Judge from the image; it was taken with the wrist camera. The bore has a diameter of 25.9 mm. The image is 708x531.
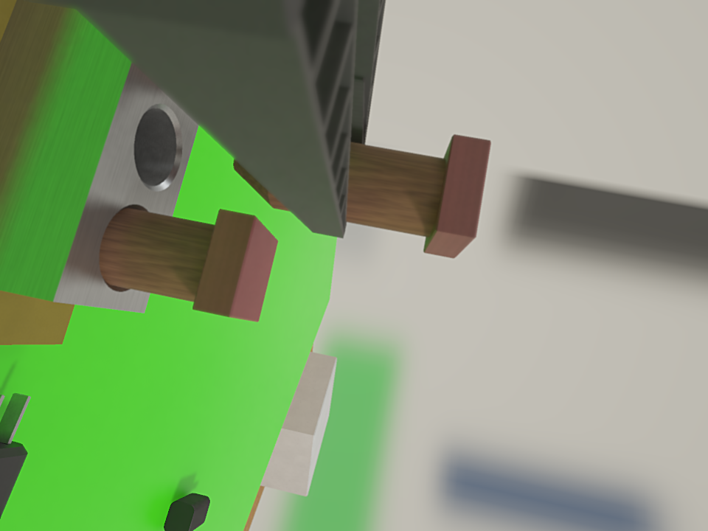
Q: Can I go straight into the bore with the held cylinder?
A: Yes. It's lined up and straight, so slide it straight in.

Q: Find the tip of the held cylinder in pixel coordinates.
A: [236, 162]

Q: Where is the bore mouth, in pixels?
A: [160, 148]

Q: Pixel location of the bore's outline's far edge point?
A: [180, 152]

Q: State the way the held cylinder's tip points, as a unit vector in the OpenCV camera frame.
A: [-0.98, -0.19, 0.07]

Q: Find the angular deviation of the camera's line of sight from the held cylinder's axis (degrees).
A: 68.3°

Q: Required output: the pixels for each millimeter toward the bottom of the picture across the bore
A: 3.0

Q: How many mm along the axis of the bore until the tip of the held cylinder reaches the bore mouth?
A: 26.9 mm

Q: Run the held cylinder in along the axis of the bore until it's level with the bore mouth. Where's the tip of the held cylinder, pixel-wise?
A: [160, 148]

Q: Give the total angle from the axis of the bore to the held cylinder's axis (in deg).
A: 0.1°
